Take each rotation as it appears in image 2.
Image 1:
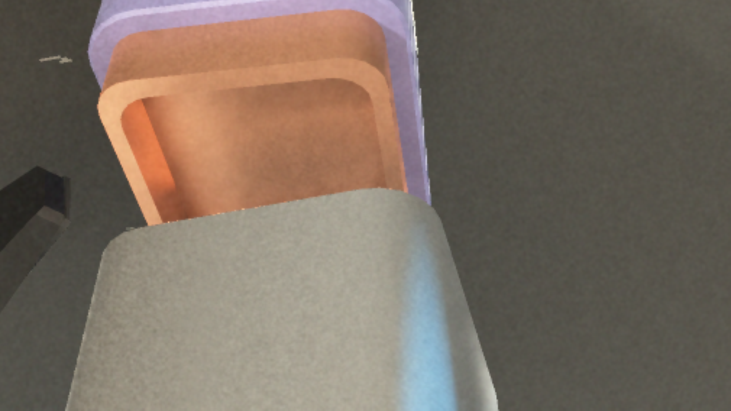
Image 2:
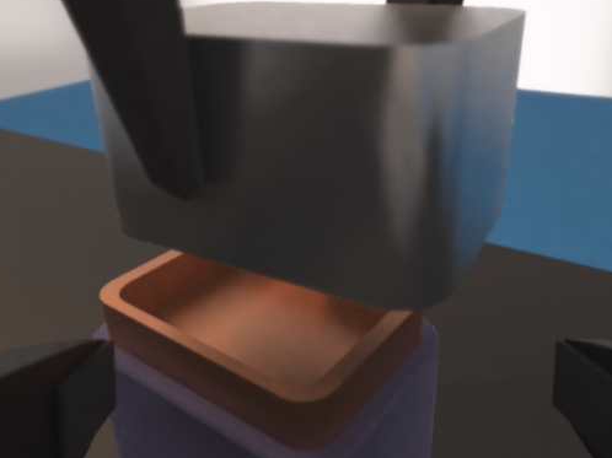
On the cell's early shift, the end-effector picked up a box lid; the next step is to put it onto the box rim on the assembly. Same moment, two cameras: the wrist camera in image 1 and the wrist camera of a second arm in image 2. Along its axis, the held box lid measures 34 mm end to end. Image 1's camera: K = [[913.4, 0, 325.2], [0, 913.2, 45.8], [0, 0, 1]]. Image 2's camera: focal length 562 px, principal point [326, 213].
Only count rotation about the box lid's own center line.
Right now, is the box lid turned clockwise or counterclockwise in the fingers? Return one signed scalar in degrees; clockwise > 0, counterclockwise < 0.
-17
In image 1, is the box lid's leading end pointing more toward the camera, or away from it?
away
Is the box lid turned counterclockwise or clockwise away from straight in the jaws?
counterclockwise
